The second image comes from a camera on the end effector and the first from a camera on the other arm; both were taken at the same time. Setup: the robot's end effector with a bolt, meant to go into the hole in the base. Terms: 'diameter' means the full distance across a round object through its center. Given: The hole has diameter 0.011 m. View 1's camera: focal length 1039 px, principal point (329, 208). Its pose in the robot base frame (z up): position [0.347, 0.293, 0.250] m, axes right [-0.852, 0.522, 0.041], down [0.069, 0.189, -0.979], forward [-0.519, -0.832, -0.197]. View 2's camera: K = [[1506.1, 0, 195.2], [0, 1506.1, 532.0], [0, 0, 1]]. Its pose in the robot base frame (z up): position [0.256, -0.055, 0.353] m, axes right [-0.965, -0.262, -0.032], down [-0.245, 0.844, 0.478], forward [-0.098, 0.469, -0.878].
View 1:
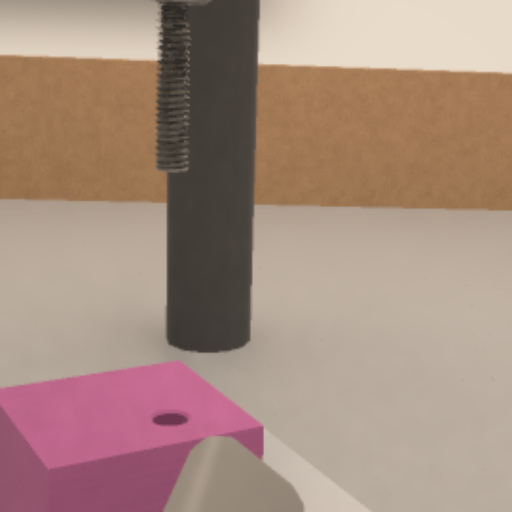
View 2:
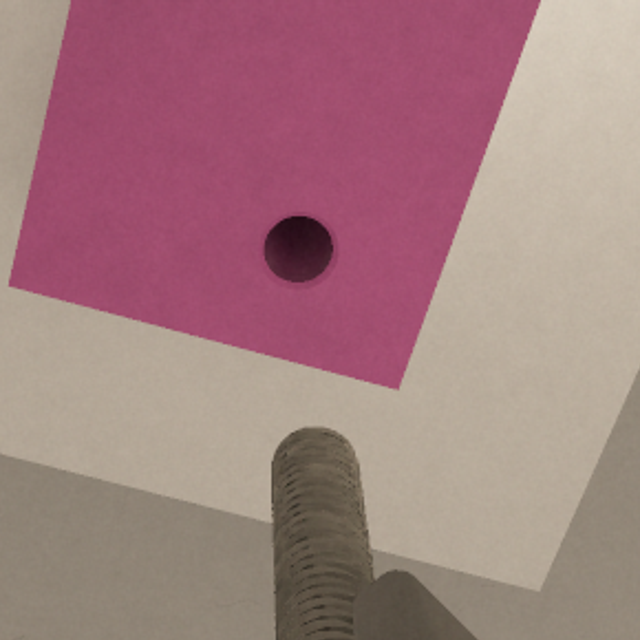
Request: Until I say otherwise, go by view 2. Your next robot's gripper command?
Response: It's lined up and straight, so push it straight in.
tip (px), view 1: (171, 169)
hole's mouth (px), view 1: (170, 417)
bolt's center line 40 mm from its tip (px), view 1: (173, 31)
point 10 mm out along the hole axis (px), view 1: (170, 386)
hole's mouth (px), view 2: (298, 251)
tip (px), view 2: (314, 463)
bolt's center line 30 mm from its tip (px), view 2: (326, 601)
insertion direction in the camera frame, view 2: [0.03, -0.48, 0.88]
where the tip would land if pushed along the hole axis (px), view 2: (296, 250)
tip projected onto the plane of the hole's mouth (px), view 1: (168, 417)
